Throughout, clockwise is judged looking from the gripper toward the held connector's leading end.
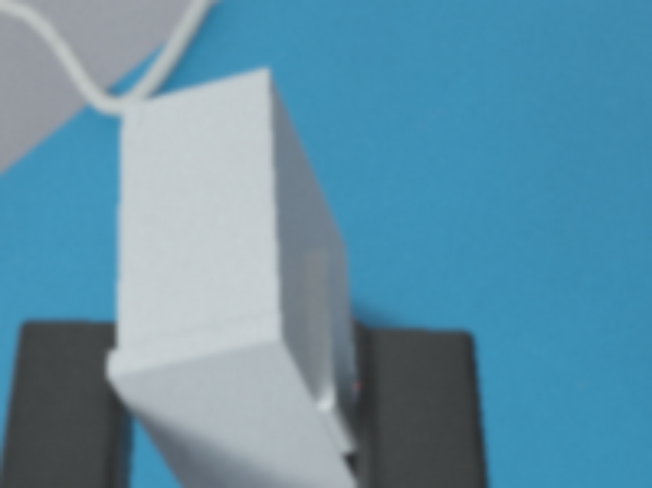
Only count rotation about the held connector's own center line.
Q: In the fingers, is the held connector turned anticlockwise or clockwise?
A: anticlockwise

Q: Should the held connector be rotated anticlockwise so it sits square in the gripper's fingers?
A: no

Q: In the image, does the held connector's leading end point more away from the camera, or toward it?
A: away
